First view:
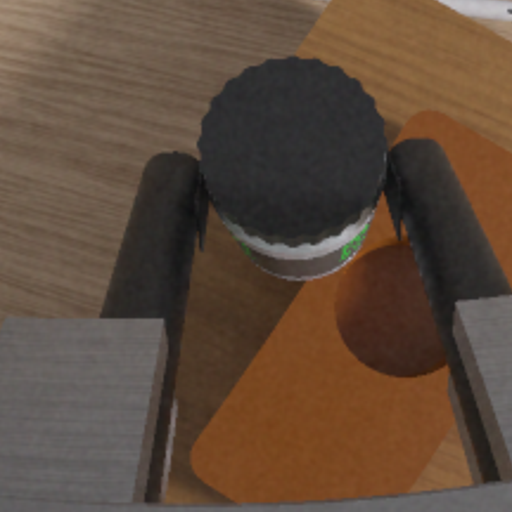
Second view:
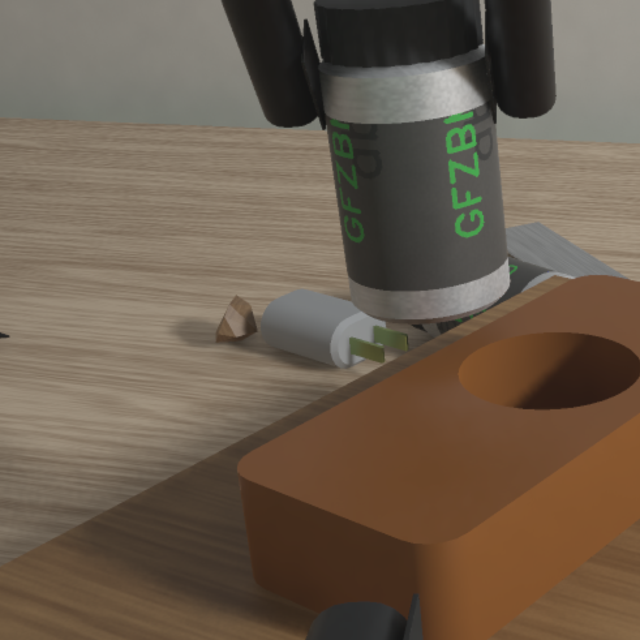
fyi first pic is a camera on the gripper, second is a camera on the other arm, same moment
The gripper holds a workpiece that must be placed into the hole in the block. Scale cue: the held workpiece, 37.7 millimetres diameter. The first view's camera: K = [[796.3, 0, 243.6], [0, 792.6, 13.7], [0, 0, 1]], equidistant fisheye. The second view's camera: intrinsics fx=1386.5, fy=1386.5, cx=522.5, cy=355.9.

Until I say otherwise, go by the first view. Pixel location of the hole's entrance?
[407, 305]
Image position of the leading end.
[300, 212]
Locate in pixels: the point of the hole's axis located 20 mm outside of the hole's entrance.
[419, 300]
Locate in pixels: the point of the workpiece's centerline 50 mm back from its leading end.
[295, 170]
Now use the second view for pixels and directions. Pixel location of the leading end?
[431, 296]
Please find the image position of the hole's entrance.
[549, 368]
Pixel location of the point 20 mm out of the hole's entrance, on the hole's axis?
[546, 284]
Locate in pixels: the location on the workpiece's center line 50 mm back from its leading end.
[407, 87]
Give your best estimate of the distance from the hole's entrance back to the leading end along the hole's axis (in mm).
7.2 mm
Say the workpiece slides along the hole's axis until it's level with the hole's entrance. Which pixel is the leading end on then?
[433, 324]
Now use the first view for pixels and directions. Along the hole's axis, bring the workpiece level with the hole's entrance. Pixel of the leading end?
[300, 217]
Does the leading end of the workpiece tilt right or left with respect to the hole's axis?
right
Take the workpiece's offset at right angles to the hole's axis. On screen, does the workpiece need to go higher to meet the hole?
No
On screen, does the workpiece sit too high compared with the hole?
Yes
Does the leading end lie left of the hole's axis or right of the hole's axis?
left
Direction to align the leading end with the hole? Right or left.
right
